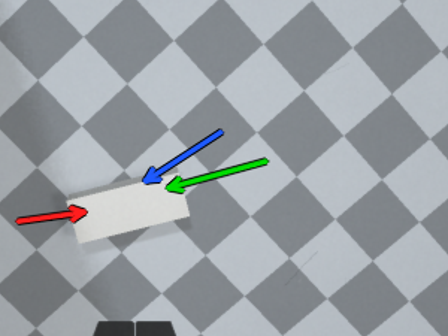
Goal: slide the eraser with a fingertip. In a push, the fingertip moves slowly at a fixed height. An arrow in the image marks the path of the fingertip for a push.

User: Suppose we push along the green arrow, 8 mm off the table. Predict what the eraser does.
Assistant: It slides along with almost no turn.
